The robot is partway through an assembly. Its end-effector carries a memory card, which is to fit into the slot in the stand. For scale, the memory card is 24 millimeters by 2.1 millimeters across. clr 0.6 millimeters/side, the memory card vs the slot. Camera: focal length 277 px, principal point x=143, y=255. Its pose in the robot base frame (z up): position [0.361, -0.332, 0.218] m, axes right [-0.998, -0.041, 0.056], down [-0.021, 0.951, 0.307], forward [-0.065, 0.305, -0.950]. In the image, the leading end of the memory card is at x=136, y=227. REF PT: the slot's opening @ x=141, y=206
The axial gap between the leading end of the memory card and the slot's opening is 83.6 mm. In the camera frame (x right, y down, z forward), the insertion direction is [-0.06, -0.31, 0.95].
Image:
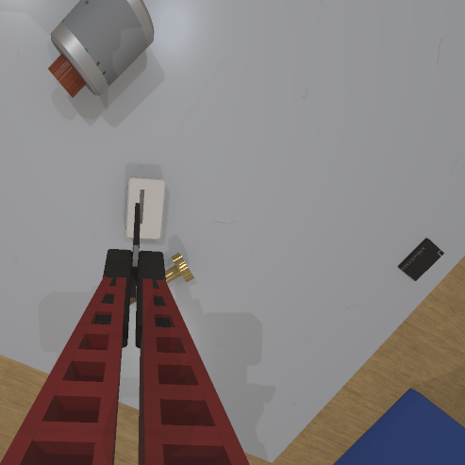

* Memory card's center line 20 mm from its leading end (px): x=135, y=253
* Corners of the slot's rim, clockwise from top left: x=140, y=189, x=144, y=189, x=142, y=223, x=138, y=223
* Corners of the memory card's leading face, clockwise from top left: x=135, y=202, x=140, y=202, x=137, y=249, x=132, y=249
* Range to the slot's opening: 20.7 cm
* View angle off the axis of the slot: 8 deg
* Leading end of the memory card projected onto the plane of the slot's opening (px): x=132, y=203
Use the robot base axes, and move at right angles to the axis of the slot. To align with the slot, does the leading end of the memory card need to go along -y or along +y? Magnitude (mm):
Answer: 2.3 mm +y
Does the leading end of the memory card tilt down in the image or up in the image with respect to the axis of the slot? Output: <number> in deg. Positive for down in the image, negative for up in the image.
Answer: -18
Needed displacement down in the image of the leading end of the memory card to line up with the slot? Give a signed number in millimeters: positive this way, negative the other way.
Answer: 2.5
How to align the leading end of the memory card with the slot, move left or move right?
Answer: Right
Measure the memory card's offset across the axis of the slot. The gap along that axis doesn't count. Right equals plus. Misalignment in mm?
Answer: -6.2 mm
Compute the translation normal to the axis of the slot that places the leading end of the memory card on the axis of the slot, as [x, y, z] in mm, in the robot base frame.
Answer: [-6.3, 2.3, 0.0]
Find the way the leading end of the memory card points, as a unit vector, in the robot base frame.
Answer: [-0.04, -0.31, -0.95]
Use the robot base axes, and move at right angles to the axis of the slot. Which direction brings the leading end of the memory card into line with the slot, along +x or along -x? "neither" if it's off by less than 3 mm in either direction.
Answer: -x
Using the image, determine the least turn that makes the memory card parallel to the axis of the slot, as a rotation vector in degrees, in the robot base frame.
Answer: [18, -2, 0]
